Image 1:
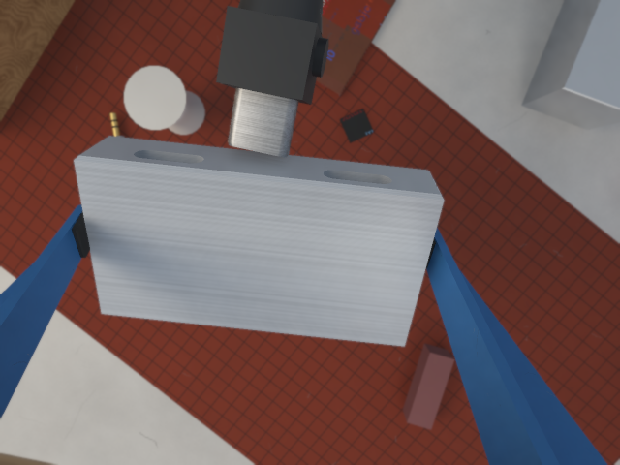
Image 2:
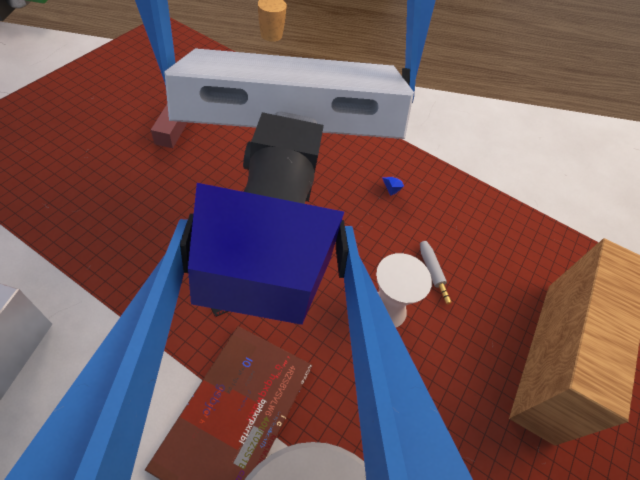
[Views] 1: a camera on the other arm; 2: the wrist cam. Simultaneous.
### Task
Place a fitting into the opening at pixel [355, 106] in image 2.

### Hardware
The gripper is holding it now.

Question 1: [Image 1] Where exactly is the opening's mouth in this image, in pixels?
(169, 156)
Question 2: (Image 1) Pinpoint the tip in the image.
(257, 151)
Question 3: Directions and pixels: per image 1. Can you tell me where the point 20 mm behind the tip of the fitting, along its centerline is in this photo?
(269, 83)
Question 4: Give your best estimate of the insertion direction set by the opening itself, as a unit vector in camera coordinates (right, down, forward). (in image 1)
[-0.09, 0.87, 0.48]
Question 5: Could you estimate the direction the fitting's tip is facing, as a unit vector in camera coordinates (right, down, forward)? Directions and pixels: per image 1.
[-0.20, 0.95, 0.23]
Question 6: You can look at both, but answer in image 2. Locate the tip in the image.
(295, 119)
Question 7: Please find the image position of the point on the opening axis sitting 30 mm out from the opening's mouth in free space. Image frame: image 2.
(361, 129)
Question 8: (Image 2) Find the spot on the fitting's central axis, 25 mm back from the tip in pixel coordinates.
(286, 155)
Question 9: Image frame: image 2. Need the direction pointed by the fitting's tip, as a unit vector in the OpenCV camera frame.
[0.11, -0.72, 0.69]
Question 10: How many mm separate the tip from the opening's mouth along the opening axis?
2 mm
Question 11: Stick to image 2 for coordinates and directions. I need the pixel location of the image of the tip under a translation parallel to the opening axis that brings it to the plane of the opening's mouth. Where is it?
(295, 118)
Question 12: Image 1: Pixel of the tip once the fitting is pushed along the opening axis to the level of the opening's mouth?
(257, 156)
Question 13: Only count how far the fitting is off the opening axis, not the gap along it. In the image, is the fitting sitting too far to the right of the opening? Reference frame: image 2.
No
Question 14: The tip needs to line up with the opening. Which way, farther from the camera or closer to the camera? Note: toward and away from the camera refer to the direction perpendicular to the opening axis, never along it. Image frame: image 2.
Closer
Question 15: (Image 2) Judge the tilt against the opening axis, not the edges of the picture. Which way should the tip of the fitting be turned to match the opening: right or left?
Left
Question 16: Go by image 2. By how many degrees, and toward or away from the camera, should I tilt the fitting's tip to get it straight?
14.4 degrees, away from the camera.
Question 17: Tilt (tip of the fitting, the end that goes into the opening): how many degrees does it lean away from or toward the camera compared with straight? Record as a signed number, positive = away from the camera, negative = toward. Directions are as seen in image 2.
-14.4°
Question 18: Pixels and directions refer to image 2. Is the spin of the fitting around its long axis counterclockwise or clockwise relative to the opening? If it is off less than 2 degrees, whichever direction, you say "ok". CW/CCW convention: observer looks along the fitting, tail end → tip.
Clockwise
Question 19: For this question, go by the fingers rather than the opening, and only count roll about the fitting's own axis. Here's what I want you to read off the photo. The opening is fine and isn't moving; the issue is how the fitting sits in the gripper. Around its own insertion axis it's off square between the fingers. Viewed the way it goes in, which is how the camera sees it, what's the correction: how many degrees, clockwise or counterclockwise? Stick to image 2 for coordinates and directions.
4.1 degrees counterclockwise
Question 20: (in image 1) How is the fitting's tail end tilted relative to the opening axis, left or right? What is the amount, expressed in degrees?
9.2 degrees right
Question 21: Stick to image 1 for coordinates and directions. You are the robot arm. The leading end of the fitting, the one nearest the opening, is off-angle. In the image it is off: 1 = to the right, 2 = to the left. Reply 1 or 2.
2
